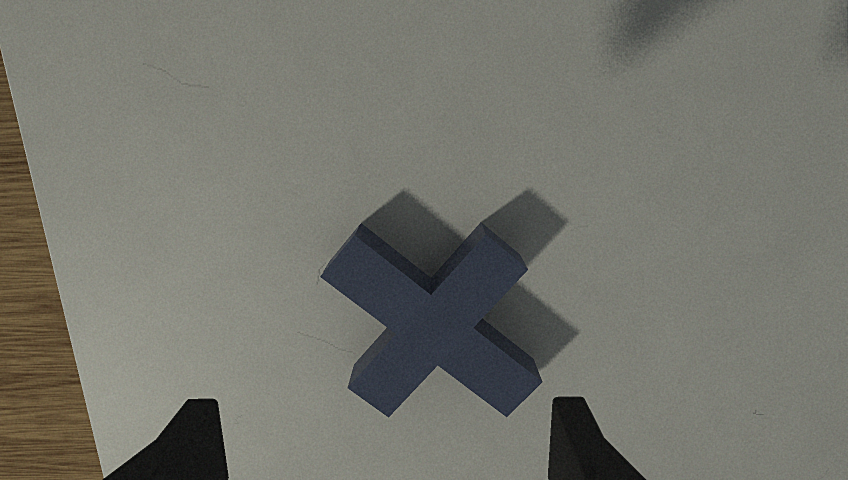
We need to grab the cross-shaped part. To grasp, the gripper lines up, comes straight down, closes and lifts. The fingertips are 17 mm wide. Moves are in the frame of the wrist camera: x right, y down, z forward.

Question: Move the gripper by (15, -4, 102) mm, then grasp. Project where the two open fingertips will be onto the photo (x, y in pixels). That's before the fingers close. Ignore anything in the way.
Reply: (358, 332) and (524, 330)

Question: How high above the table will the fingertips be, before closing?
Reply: 17 mm

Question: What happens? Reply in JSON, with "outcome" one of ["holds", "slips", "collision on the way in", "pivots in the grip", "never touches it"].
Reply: {"outcome": "holds"}
